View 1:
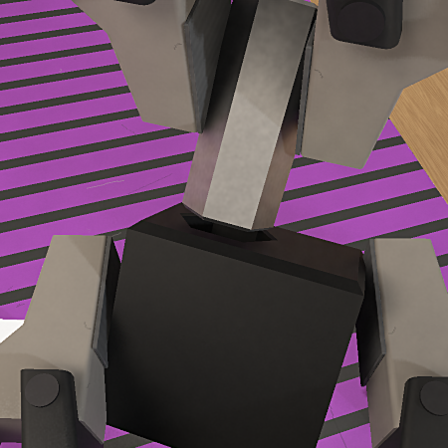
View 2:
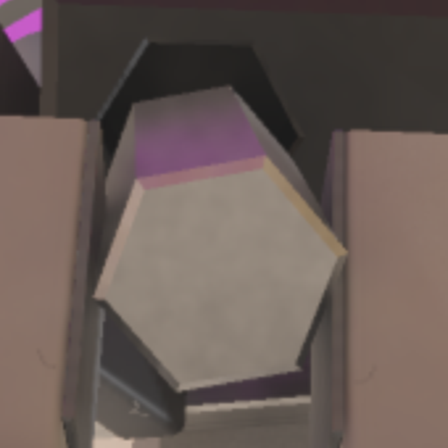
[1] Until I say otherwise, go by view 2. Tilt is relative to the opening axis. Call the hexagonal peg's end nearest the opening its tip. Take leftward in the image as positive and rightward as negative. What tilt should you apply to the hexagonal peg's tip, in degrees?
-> -2°
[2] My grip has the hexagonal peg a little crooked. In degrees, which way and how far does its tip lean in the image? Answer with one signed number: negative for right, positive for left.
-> 2°
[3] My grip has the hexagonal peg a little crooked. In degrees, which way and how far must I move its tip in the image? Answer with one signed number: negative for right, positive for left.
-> -2°
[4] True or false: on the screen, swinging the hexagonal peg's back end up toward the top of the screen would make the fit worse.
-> True
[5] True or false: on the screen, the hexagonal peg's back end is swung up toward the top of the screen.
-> True
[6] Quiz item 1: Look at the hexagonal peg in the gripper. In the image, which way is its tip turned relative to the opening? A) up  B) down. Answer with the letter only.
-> B
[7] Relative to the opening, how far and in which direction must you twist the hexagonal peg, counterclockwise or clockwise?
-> Twist it 12° clockwise.
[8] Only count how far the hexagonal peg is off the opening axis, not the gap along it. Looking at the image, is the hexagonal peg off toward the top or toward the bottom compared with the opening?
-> It's off toward the bottom of the image.
